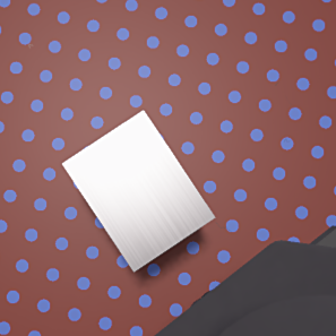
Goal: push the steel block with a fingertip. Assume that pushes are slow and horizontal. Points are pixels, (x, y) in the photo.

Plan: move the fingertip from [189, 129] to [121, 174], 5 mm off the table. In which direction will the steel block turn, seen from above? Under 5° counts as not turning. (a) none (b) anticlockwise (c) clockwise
b
